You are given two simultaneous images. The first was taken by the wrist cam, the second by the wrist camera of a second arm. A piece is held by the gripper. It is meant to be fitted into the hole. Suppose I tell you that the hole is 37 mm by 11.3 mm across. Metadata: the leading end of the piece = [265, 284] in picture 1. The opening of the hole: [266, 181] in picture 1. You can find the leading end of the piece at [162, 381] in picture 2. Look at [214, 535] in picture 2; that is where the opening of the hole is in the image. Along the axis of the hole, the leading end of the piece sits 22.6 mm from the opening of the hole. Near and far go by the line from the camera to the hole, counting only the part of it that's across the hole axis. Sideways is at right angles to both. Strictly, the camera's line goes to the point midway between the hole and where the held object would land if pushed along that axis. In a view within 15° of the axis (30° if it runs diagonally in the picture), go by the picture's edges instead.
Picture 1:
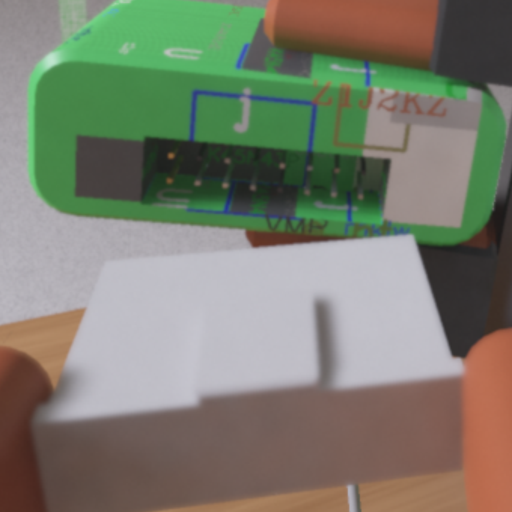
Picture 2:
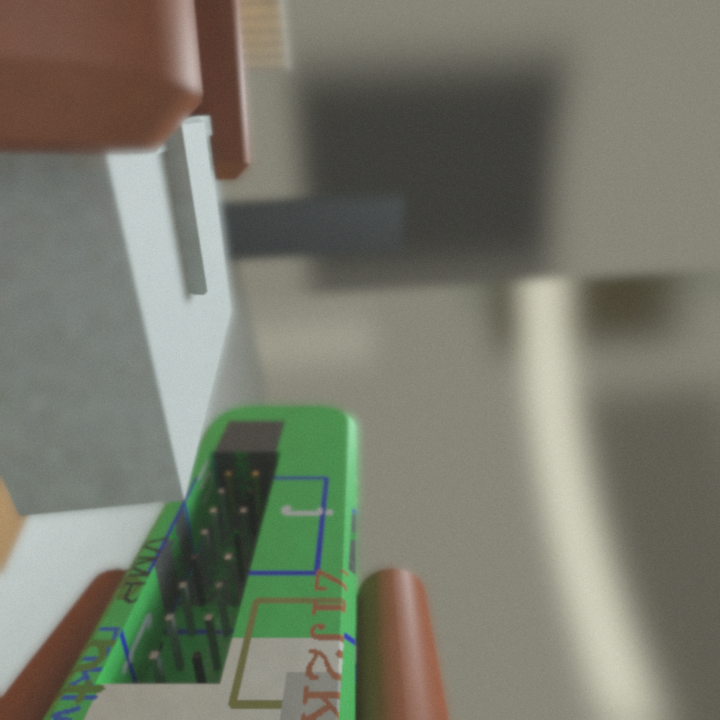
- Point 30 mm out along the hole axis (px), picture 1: [241, 307]
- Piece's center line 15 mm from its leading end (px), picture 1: [263, 373]
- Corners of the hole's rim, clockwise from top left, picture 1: [143, 136], [391, 158], [382, 224], [140, 204]
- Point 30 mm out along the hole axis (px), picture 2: [179, 306]
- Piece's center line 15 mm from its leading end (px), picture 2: [130, 235]
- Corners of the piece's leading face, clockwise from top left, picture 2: [150, 317], [232, 312], [185, 503], [20, 519]
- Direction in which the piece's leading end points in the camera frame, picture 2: [0.00, 0.89, 0.46]
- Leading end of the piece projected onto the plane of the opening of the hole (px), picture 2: [192, 548]
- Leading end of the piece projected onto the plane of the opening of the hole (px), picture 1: [279, 194]

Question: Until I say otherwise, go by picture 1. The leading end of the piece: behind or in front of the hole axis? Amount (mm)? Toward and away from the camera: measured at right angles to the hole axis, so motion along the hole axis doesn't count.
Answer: Behind, 1.9 mm

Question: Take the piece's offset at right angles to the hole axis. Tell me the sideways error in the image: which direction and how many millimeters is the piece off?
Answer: Right, 2.3 mm

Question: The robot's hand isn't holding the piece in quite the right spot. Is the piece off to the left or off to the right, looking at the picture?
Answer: It's off to the right.

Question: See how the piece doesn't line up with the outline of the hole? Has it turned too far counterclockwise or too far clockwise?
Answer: counterclockwise

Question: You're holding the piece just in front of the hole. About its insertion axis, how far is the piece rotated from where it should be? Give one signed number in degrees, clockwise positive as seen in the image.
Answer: -8°

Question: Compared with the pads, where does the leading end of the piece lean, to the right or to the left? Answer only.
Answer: Left

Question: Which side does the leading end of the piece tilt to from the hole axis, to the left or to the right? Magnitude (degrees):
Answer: Left, 4°

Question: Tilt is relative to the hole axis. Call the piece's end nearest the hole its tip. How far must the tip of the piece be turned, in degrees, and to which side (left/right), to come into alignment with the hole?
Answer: 4 degrees, right

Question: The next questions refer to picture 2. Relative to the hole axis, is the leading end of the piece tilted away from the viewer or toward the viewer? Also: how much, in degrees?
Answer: Away, 4°
